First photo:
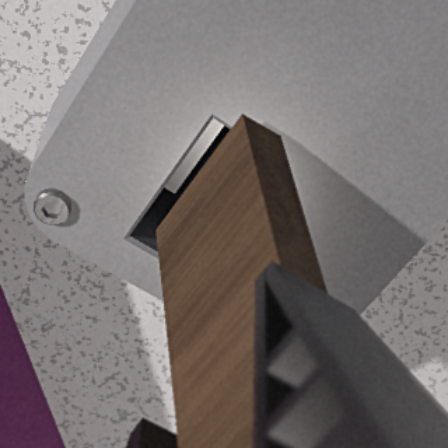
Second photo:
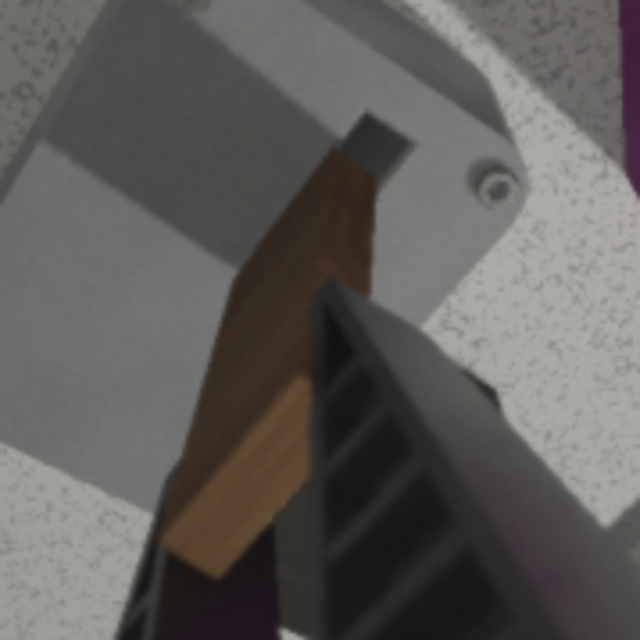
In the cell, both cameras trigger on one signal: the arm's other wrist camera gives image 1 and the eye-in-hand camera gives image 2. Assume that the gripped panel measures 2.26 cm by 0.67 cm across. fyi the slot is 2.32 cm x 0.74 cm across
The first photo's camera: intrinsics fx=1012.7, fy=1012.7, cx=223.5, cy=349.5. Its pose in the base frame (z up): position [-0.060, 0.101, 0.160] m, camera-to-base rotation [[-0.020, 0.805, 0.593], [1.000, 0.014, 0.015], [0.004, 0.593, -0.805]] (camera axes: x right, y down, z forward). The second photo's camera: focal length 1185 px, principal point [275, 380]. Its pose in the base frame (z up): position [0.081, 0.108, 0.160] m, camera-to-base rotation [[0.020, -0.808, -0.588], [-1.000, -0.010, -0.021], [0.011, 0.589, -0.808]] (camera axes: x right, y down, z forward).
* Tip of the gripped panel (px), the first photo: [216, 183]
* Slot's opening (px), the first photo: [190, 193]
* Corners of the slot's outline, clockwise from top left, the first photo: [213, 120], [255, 147], [169, 261], [129, 237]
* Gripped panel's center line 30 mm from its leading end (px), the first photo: [241, 315]
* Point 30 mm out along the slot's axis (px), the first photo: [185, 306]
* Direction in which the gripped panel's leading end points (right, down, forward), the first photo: [-0.11, -0.66, 0.74]
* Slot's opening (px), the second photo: [333, 198]
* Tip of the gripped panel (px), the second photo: [303, 229]
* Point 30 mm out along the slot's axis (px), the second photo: [347, 328]
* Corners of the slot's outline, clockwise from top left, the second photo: [364, 112], [412, 144], [304, 277], [258, 250]
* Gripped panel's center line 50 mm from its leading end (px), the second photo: [262, 445]
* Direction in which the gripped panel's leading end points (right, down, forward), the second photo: [0.09, -0.51, 0.86]
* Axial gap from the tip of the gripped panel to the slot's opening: 3 mm
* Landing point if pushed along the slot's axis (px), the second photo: [302, 219]
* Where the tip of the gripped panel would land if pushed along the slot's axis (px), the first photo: [216, 175]

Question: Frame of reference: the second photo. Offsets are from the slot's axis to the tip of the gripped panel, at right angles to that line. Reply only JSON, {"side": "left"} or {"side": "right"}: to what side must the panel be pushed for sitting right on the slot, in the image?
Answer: {"side": "right"}

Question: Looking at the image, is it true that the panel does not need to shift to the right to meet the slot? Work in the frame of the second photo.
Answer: No

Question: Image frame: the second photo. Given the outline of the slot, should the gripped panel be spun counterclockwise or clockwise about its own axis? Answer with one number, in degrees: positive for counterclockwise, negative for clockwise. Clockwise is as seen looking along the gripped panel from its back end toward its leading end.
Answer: 0.0

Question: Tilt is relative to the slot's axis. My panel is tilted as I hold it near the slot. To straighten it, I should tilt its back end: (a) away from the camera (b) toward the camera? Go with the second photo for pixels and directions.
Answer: a

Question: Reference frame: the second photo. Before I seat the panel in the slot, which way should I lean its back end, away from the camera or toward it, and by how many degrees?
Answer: Away from the camera, by 6.1 degrees.

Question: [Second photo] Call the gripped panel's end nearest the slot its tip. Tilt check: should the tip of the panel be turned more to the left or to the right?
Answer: left

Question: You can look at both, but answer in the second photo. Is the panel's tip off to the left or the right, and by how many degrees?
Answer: The right, 5.5°

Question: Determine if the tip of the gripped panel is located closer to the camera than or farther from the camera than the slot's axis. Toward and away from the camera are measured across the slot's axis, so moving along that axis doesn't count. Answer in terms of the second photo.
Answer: Farther

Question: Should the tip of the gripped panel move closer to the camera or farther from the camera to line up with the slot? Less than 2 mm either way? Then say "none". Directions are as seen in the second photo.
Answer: Closer

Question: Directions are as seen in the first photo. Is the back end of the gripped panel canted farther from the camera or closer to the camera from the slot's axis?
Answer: Farther

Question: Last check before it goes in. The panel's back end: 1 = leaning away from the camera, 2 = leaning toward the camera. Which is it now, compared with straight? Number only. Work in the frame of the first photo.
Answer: 1
